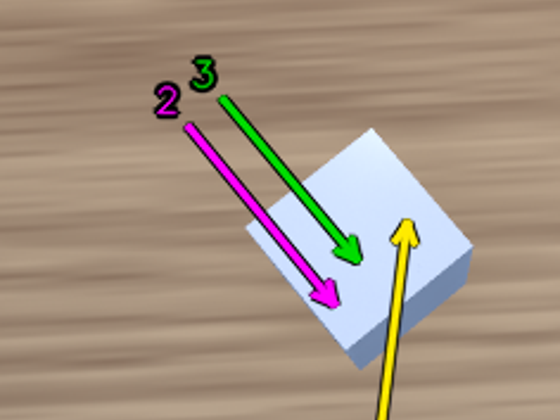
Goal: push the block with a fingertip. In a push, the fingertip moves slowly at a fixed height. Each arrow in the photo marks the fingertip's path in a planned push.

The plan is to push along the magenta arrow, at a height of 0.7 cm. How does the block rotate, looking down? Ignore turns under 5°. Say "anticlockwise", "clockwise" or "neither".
anticlockwise

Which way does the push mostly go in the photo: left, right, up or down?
down
